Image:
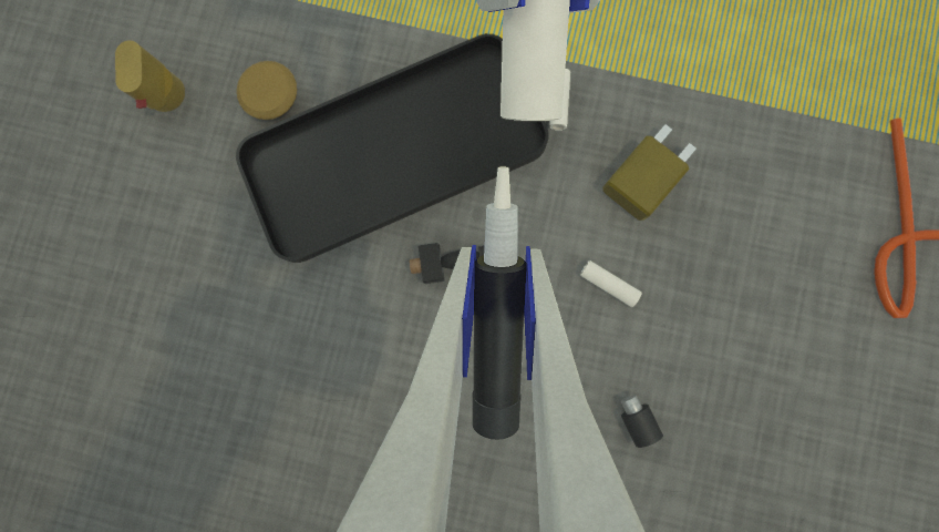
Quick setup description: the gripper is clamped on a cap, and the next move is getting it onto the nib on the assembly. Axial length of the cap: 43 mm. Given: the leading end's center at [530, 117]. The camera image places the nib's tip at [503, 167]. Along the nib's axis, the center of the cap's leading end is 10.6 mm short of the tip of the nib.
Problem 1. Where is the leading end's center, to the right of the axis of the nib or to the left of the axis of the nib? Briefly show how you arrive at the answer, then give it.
Leading end at [530, 117], nib at [503, 167]
Gap along the axis ≈ 10.6 mm
Pushed straight on, it lands at [528, 167]
Its miss has a component of 25.2 px to the right
Scale that way ≈ 4.58 px/mm
Offset = 25.2 / 4.58 = 5.5 mm
So: right
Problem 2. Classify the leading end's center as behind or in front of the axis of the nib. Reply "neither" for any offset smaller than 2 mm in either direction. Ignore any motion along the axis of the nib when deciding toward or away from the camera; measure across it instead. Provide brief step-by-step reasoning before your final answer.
Leading end at [530, 117], nib at [503, 167]
Gap along the axis ≈ 10.6 mm
Pushed straight on, it lands at [528, 167]
Its miss has a component of 0.8 px away from the viewer
Scale that way ≈ 0.88 px/mm
Offset = 0.8 / 0.88 = 0.9 mm
So: neither
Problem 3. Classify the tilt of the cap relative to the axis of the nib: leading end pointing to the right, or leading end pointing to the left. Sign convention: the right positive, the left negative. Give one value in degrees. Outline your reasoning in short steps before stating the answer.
Leading end at [530, 117]
20 mm back along its center line: [535, 13]
If it were straight, that would be at [535, 13]
The difference has a component of 0.0 px to the right
At about 5.08 px/mm, that's 0.0 / 5.08 = 0.0 mm
Its back end leans asin(0.0 / 20) = 0° that way
So: 0
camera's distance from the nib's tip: 11.7 cm
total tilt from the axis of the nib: 0°
